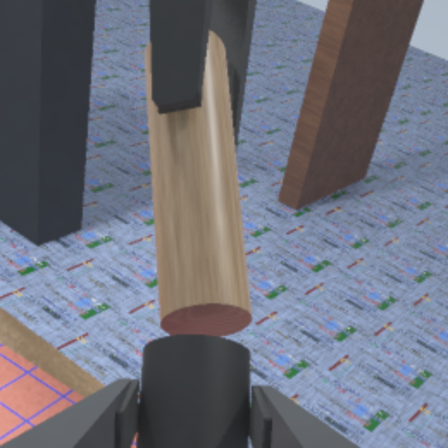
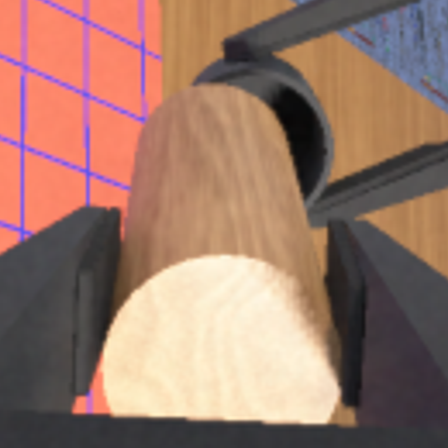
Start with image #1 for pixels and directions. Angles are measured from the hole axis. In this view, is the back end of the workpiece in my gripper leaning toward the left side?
Yes
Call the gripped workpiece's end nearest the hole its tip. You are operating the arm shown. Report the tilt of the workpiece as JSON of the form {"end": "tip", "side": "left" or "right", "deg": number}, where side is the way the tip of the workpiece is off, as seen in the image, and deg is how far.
{"end": "tip", "side": "right", "deg": 7}
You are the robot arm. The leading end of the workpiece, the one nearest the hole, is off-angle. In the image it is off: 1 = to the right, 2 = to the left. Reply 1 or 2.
1
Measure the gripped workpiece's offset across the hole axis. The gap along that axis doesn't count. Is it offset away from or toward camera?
Away
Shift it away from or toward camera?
Toward
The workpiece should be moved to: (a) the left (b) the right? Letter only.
a
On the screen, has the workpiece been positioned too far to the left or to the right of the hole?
It has been positioned too far to the right.
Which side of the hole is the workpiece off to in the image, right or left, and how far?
Right, 2.0 mm
